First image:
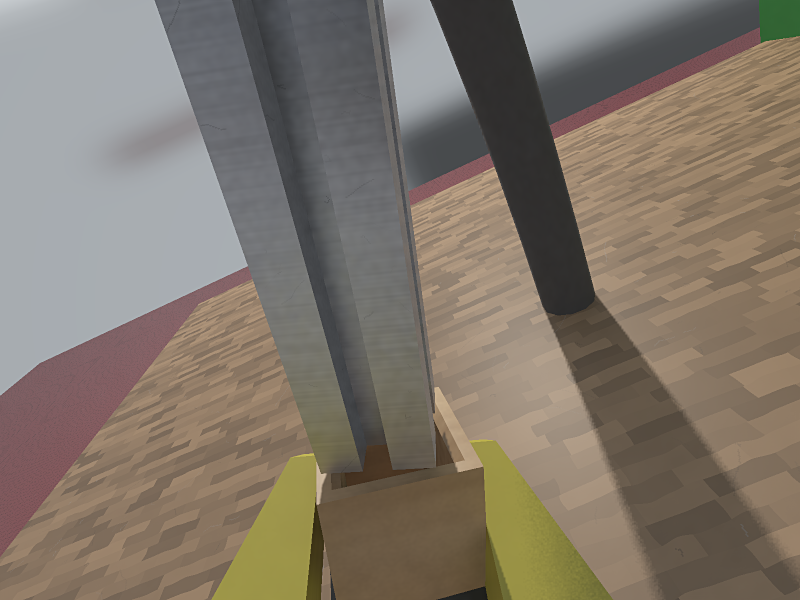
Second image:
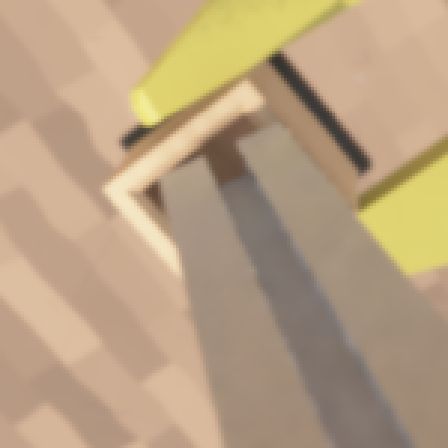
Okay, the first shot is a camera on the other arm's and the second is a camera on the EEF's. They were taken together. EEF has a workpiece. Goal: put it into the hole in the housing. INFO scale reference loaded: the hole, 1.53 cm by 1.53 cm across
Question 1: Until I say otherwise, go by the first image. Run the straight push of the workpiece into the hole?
No. Tilt the workpiece's tail end 3.7° right and 10.5° to the far side, pivoting on its tip. Turn it 15.5° counterclockwise, as seen from its tail end. Shift the workpiece 0.7 mm right and 1.6 mm to the far side. Then slide it straight in.
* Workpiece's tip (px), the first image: (383, 426)
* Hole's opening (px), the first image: (388, 434)
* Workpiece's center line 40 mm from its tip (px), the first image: (316, 130)
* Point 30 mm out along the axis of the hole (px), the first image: (363, 234)
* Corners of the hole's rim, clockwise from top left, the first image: (334, 416), (426, 398), (454, 456), (340, 481)
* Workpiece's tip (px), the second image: (245, 205)
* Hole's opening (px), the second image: (232, 201)
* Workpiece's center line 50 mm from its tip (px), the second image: (313, 341)
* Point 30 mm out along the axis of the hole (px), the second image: (205, 286)
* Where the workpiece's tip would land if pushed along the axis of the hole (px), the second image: (247, 198)
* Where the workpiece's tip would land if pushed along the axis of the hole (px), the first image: (385, 442)
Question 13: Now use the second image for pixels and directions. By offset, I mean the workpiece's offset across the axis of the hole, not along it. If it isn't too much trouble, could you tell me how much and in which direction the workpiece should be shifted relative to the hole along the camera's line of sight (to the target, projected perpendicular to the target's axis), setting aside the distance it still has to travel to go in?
0.8 mm away from the camera
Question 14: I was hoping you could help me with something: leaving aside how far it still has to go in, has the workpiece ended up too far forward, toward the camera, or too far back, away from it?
forward
